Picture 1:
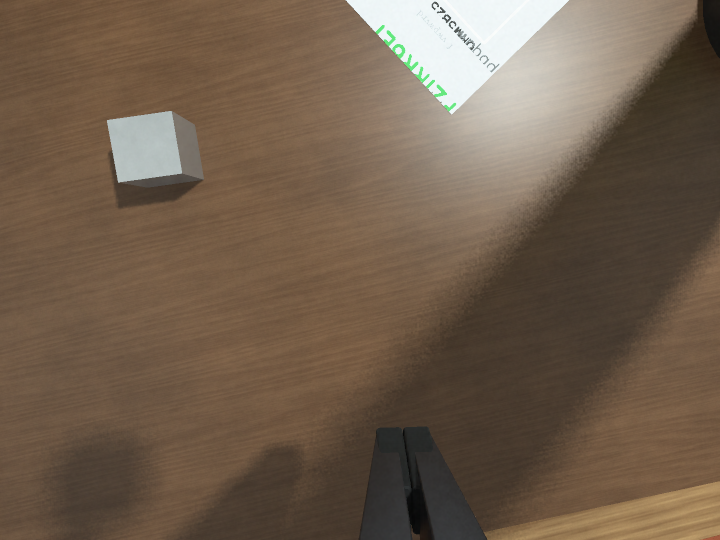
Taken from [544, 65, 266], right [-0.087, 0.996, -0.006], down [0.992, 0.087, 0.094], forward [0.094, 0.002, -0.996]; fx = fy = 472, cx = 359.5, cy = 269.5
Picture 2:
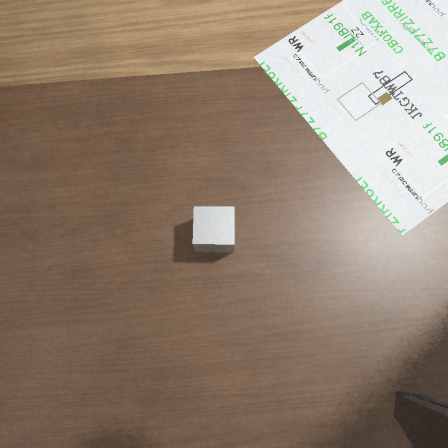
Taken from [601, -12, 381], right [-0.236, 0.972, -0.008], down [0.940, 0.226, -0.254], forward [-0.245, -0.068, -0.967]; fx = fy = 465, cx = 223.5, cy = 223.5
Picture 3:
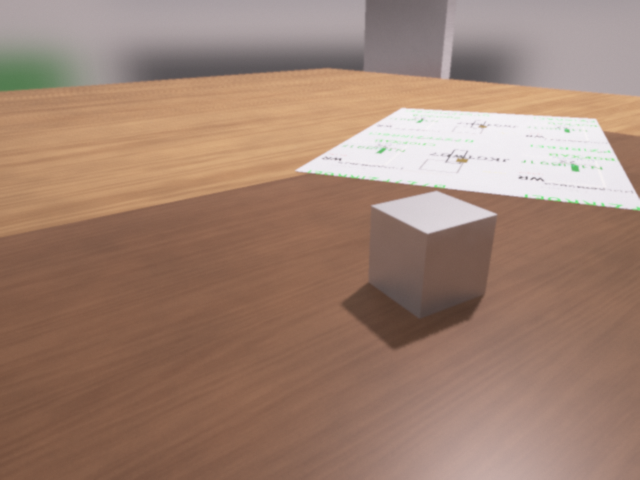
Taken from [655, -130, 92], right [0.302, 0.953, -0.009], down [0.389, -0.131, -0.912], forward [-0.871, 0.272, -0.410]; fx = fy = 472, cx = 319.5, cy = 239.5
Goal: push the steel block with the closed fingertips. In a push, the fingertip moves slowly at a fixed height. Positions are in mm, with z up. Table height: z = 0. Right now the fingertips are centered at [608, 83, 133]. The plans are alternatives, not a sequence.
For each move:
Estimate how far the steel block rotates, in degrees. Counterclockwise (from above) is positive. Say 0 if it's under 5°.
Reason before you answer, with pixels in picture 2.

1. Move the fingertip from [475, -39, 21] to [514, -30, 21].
Center of mass: [214, 230]
Path: [232, 183] to [232, 230]
Looking along the push, its line passes 14 mm left of the center of mass.
Pushing on the left turns it clockwise.
Answer: -43

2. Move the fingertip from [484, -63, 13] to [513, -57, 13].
Center of mass: [214, 230]
Path: [201, 189] to [200, 224]
Looking along the push, its line passes 12 mm right of the center of mass.
Pushing on the right turns it counterclockwise.
Answer: 22

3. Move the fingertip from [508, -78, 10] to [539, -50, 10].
Center of mass: [214, 230]
Path: [177, 213] to [200, 257]
Looking along the push, its line passes 20 mm right of the center of mass.
Pushing on the right turns it counterclockwise.
Answer: 24

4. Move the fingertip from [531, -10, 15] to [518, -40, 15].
Center of mass: [214, 230]
Path: [251, 258] to [218, 233]
The line of the push goes through the center of mass.
The fingertip meets that side 32° from head-on, so it slides along it, and the force ends up left of the center of mass.
That turns it clockwise.
Answer: -11

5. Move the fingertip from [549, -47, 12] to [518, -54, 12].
Center of mass: [214, 230]
Path: [201, 270] to [202, 231]
Looking along the push, its line passes 10 mm left of the center of mass.
Pushing on the left turns it clockwise.
Answer: -26
